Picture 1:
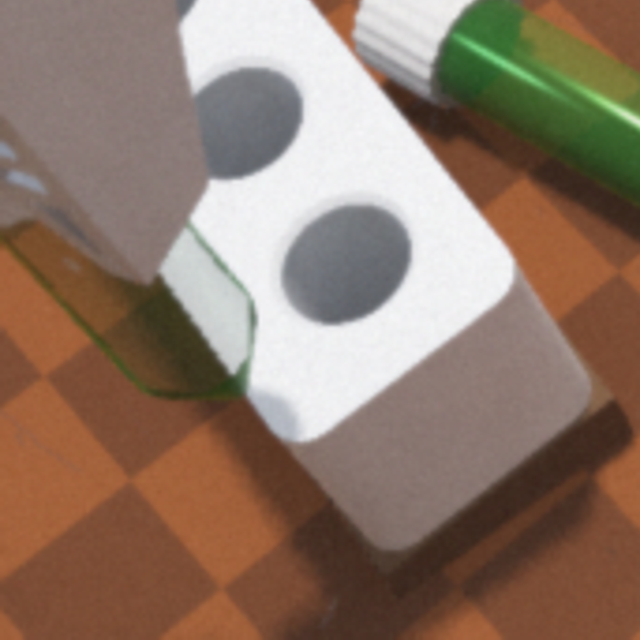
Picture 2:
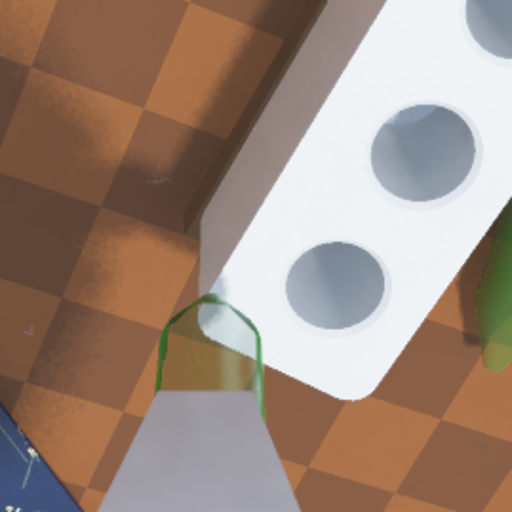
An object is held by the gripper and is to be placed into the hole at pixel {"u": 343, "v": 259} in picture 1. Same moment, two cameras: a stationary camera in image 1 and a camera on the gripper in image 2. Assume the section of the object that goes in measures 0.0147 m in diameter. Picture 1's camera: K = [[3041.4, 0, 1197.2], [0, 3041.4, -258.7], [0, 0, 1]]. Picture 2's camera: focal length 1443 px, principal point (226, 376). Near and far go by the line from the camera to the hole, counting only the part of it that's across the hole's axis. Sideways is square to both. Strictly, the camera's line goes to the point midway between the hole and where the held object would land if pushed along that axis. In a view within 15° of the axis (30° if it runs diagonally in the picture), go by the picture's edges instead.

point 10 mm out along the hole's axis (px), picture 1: (314, 220)
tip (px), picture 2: (211, 303)
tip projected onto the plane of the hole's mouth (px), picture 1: (252, 406)
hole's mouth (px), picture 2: (335, 289)
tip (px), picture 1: (234, 385)
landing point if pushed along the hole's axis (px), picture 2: (211, 285)
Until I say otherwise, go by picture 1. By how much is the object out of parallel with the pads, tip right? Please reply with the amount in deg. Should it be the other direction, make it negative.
0
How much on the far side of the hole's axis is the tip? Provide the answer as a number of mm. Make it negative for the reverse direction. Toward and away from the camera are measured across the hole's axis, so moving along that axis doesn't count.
-8
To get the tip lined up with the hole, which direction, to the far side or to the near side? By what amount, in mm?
far side, 8 mm
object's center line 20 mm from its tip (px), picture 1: (165, 306)
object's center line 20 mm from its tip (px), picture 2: (210, 374)
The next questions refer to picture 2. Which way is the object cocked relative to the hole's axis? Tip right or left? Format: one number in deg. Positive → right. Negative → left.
0
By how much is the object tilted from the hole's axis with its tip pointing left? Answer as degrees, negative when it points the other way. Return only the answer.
0
